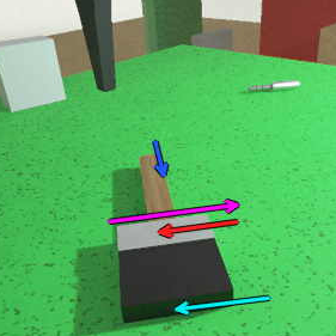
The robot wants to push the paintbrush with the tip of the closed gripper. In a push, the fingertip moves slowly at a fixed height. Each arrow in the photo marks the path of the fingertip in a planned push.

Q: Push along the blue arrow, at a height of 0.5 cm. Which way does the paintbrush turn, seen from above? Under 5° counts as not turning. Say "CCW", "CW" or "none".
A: none
